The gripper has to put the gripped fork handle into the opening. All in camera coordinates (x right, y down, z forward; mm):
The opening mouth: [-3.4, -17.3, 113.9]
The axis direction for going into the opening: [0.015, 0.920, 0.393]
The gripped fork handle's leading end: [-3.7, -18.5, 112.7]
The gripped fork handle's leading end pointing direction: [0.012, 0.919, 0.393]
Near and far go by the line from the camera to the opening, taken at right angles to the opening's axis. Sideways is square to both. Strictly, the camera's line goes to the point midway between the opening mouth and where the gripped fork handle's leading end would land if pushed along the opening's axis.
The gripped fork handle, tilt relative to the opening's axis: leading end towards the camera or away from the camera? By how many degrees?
0 degrees
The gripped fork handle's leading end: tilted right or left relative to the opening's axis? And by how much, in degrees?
0 degrees
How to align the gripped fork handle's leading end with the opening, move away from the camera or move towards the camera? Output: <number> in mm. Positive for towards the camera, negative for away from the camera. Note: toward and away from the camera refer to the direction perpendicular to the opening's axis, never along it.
-0.6
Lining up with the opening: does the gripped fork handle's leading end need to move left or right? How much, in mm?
Right, 0.4 mm
